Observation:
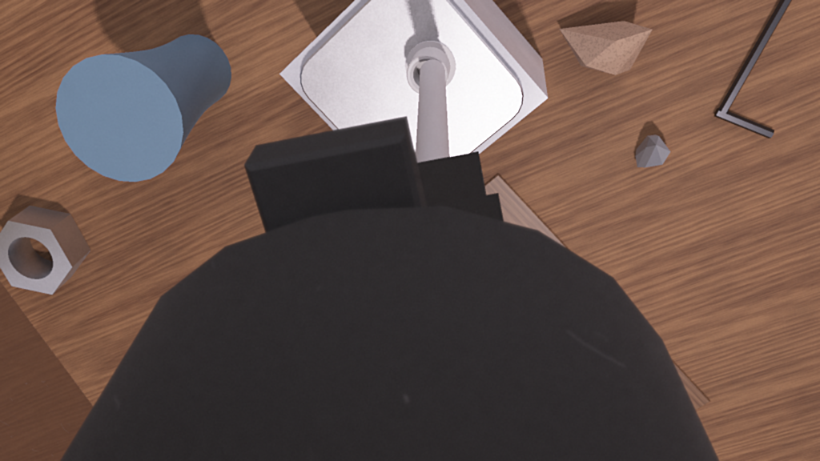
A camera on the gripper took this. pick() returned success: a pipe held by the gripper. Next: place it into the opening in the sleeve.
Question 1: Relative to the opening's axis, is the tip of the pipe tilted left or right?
left

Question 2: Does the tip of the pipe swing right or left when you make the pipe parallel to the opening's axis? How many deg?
right, 5°

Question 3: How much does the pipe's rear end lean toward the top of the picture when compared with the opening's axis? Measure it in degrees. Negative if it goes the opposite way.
-1

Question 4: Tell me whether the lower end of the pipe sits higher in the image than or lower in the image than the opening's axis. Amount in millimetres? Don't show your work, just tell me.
higher, 3.3 mm

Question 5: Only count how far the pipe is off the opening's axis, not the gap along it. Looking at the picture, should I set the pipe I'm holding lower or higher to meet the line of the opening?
lower

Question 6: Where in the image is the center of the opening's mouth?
(426, 75)

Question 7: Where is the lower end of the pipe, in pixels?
(432, 72)

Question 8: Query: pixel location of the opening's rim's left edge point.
(412, 75)

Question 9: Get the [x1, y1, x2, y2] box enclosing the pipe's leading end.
[420, 59, 445, 84]

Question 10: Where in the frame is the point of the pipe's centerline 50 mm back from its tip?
(432, 116)

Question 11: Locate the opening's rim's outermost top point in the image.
(426, 61)

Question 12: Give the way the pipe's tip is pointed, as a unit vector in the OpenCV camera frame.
[0.02, -0.43, 0.90]

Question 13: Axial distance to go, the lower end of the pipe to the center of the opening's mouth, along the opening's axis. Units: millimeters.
Can't tell exactly when looking along the axis: probably 0 to 15 mm. A look from the side would help.

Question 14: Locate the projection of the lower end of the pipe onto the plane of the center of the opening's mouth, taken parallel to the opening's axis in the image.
(434, 66)

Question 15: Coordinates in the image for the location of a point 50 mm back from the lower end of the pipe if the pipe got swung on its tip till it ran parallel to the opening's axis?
(416, 113)
